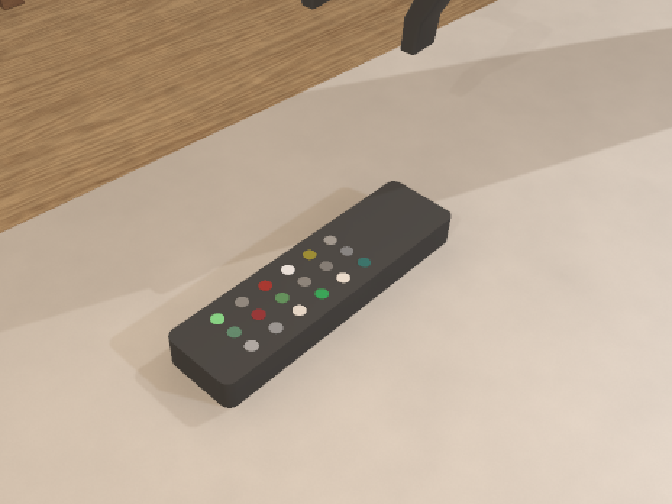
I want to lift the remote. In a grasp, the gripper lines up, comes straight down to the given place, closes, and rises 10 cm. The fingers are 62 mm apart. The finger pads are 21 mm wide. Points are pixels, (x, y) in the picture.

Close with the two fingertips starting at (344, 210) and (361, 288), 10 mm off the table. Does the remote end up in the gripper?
No
